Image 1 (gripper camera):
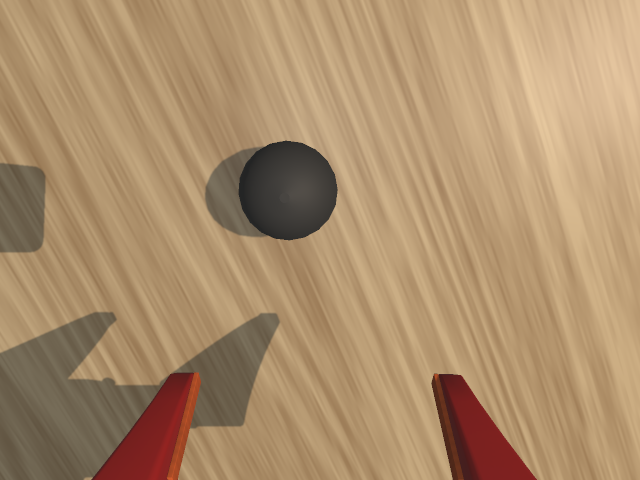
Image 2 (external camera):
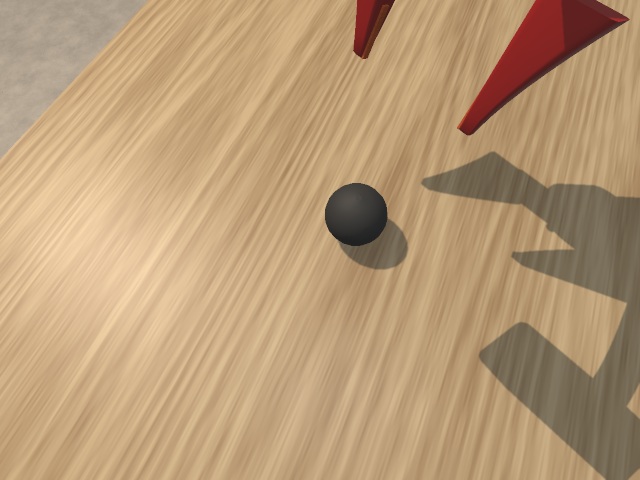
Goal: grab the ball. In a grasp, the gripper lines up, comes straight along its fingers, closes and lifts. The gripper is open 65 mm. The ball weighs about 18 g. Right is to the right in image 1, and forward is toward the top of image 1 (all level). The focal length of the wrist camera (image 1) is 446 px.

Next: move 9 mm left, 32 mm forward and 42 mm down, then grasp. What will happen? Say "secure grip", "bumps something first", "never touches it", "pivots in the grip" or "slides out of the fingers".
never touches it
